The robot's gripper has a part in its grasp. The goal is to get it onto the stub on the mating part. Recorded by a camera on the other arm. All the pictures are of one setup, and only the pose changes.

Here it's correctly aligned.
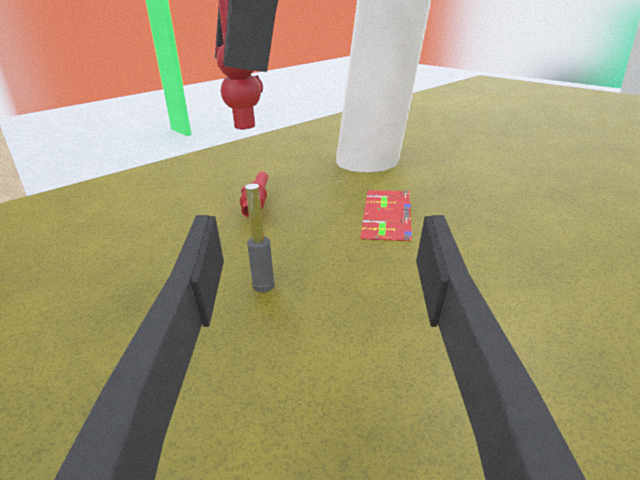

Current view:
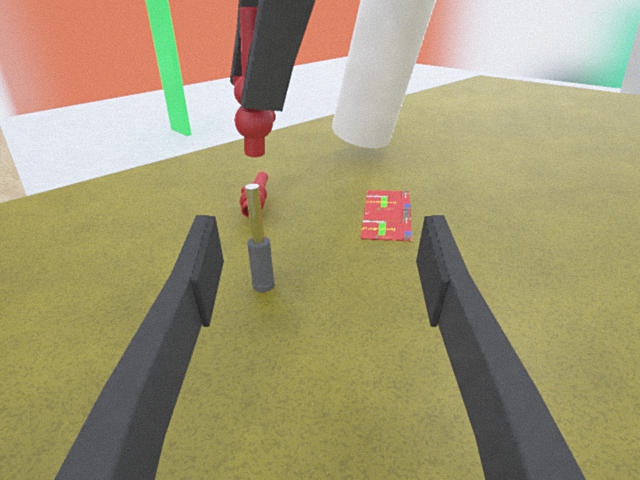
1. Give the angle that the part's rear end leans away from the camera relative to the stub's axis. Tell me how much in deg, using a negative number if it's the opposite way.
-5

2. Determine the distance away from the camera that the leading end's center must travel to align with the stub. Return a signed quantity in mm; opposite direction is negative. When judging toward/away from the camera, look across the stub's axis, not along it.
-1

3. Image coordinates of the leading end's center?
(254, 153)

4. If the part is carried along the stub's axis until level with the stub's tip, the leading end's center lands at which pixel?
(258, 185)

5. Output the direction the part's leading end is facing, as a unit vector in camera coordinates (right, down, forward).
[-0.06, 0.83, 0.55]

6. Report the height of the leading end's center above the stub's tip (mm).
20 mm

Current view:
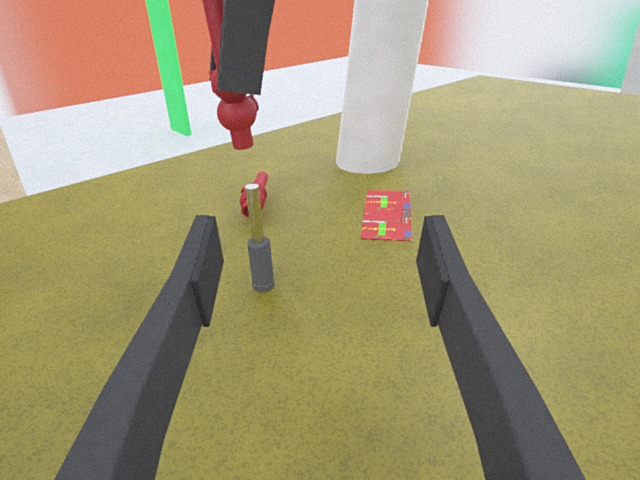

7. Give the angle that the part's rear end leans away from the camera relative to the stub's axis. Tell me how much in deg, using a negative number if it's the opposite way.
-4

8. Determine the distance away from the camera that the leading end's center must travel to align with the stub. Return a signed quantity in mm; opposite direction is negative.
0

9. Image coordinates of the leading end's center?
(243, 145)

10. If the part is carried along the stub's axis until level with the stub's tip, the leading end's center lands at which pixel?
(248, 186)

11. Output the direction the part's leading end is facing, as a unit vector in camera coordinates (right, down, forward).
[0.10, 0.83, 0.55]

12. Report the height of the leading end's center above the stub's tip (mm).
26 mm

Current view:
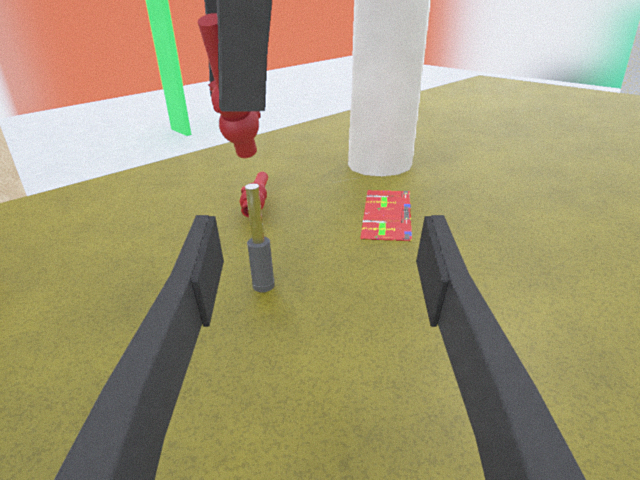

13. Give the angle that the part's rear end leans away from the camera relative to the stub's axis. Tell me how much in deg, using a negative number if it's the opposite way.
-21

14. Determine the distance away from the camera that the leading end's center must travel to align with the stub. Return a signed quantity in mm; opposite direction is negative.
3

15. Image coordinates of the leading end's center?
(246, 151)

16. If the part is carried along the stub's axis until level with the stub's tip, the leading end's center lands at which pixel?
(251, 188)

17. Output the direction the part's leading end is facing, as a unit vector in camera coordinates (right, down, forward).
[0.09, 0.62, 0.78]

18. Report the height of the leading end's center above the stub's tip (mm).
23 mm

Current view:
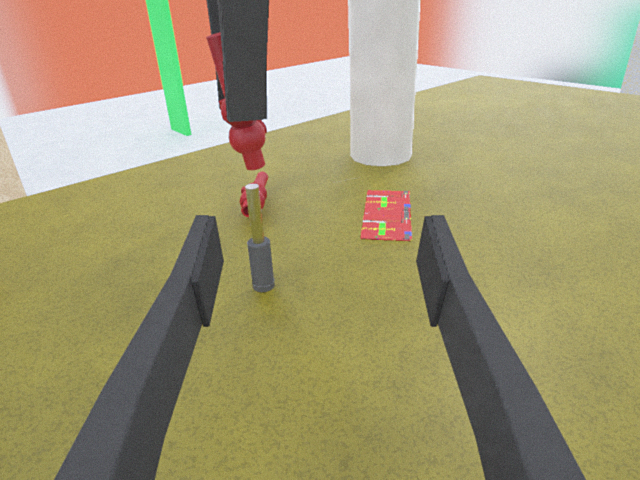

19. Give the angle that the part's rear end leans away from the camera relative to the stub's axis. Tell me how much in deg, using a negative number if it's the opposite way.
-2

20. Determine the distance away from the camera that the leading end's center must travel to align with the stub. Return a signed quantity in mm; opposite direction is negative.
-11

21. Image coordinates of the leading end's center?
(256, 166)

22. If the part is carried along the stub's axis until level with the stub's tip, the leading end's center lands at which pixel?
(257, 179)

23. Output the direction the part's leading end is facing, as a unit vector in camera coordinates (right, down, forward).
[0.20, 0.82, 0.53]

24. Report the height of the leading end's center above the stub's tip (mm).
9 mm

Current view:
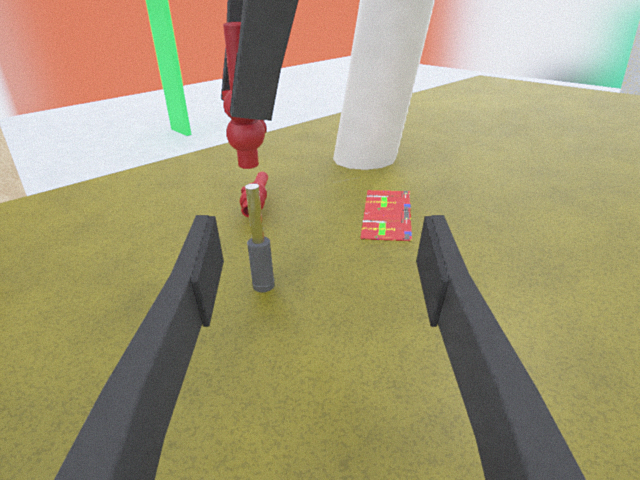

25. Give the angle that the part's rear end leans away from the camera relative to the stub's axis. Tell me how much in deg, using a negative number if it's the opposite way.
-4

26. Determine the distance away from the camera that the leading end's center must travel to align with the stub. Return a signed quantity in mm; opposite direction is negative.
-1

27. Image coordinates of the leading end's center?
(248, 165)

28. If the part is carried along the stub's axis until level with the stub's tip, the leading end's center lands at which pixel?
(251, 185)

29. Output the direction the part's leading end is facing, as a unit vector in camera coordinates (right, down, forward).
[0.01, 0.83, 0.55]

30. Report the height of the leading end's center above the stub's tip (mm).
13 mm

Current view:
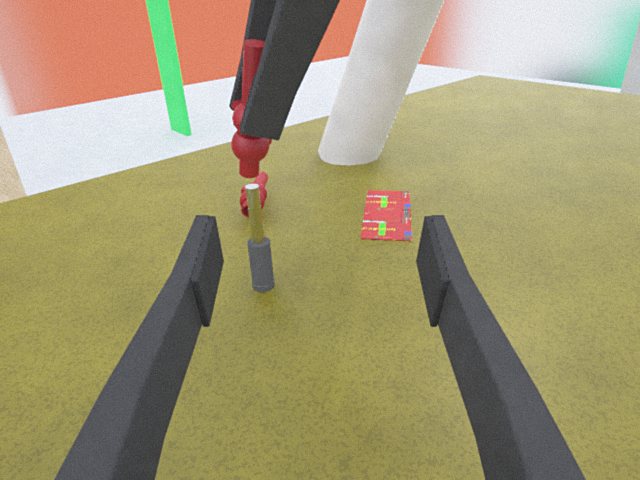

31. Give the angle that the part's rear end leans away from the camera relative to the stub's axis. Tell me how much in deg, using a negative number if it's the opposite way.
-12

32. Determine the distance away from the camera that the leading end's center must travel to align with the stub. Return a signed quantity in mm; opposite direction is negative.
-5

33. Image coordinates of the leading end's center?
(249, 173)

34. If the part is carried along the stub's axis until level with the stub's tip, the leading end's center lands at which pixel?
(250, 183)

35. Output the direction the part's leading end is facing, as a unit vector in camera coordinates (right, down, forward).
[-0.14, 0.76, 0.64]

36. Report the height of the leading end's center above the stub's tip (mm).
7 mm
